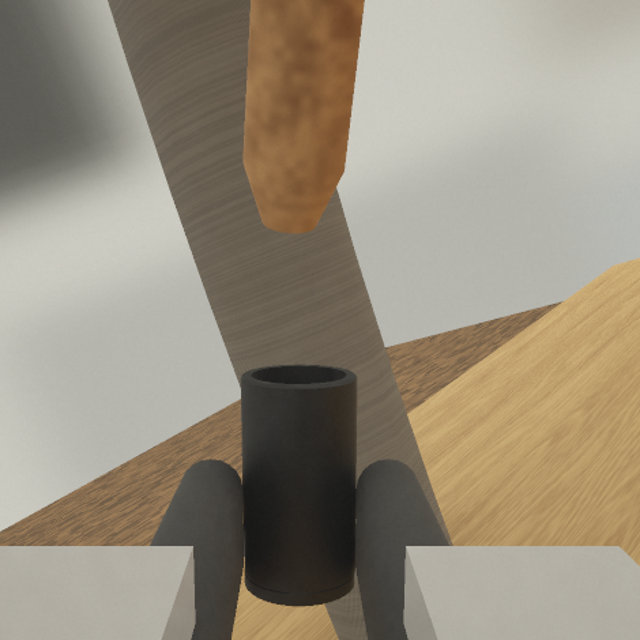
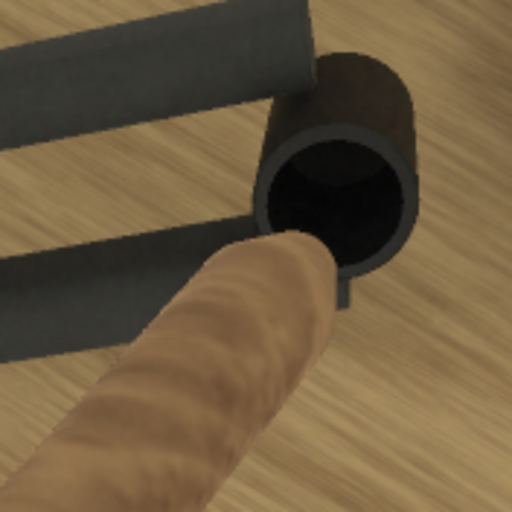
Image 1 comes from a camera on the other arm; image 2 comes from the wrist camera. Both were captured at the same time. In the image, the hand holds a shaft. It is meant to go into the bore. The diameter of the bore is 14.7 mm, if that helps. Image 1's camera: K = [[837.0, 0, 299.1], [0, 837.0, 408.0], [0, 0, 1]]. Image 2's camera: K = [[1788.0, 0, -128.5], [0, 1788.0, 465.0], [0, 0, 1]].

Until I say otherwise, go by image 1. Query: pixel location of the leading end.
(289, 222)
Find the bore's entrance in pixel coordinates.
(299, 374)
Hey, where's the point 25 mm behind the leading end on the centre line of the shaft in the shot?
(304, 37)
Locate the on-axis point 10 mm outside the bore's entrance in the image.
(298, 309)
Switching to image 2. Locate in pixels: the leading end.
(298, 266)
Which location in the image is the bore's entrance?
(334, 204)
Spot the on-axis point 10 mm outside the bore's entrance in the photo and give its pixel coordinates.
(332, 233)
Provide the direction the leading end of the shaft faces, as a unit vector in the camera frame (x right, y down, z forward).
[0.54, -0.53, 0.66]
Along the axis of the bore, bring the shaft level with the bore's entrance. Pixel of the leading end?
(306, 197)
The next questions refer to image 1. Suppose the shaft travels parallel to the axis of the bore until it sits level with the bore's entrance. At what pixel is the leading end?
(290, 378)
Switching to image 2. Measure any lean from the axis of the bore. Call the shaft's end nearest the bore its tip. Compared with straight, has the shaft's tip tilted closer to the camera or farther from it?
Closer to the camera.
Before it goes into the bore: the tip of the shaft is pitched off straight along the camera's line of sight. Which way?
Toward the lens
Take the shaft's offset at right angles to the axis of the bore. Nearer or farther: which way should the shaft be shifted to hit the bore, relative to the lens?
Farther
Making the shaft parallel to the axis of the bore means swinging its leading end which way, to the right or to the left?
Left
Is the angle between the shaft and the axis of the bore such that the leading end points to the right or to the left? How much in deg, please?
Right, 19°
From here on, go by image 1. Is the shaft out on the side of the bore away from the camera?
No
